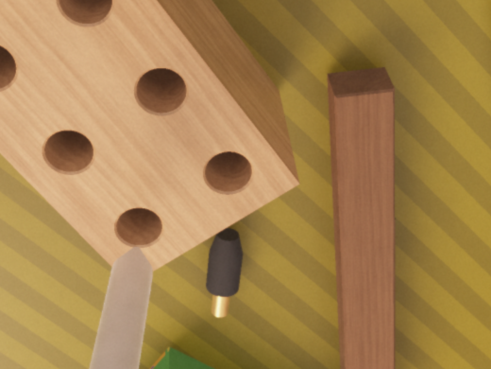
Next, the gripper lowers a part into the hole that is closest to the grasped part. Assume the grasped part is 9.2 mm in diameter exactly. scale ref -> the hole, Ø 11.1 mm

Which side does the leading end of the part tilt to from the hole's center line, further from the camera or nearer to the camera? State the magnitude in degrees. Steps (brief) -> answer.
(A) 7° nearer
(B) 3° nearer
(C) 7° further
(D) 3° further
Leading end at (136, 250)
30 mm back along its center line: (120, 333)
If it were straight, that would be at (131, 339)
The difference has a component of 6.1 px nearer to the camera
At about 3.74 px/mm, that's 6.1 / 3.74 = 1.6 mm
Its tail end leans asin(1.6 / 30) = 3° that way, so its leading end points further from the camera
Answer: D
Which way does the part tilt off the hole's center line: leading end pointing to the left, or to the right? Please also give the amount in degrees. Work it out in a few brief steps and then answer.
Leading end at (136, 250)
30 mm back along its center line: (120, 333)
If it were straight, that would be at (131, 339)
The difference has a component of 10.9 px to the left
At about 4.98 px/mm, that's 10.9 / 4.98 = 2.2 mm
Its tail end leans asin(2.2 / 30) = 4° that way, so its leading end points to the right
Answer: 4° right
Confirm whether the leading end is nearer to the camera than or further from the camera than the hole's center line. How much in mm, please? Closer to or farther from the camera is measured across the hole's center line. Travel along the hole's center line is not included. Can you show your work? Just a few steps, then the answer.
Leading end at (136, 250), hole at (139, 227)
Gap along the axis ≈ 10.2 mm
Pushed straight in, it lands at (137, 225)
Its miss has a component of 2.2 px nearer to the camera
Scale that way ≈ 3.41 px/mm
Offset = 2.2 / 3.41 = 0.6 mm
Answer: 0.6 mm nearer
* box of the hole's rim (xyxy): [116, 208, 162, 246]
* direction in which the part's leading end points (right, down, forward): [0.00, -0.48, 0.88]
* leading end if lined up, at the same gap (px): (138, 253)
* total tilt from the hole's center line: 5°
